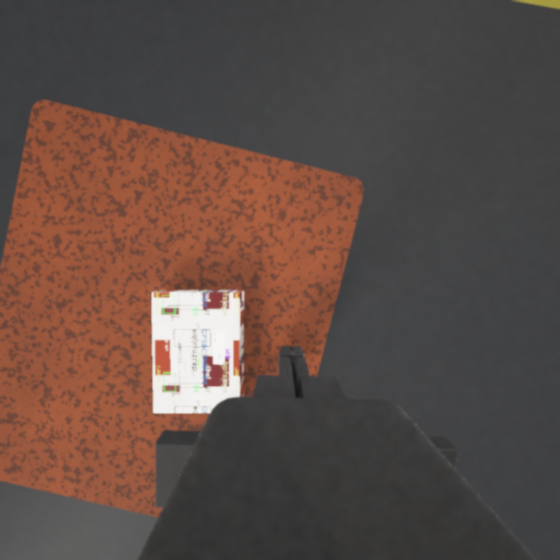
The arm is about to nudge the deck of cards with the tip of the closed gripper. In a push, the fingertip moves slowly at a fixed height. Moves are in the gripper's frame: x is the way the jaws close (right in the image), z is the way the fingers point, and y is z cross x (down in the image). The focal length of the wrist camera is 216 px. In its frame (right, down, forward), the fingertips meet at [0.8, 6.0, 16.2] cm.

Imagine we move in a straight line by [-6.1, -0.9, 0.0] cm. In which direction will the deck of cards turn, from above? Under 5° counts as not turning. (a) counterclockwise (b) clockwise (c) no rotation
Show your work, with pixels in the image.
The push goes from [290, 360] to [209, 347].
In the image, it goes mostly left.
The center of mass is at [200, 349].
The push's line passes through the center of mass.
Pushing left, through the center of mass, slides it with almost no turn.
Answer: c

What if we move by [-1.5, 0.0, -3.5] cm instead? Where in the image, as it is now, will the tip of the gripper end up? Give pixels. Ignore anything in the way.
[267, 384]

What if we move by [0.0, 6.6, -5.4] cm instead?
[292, 530]
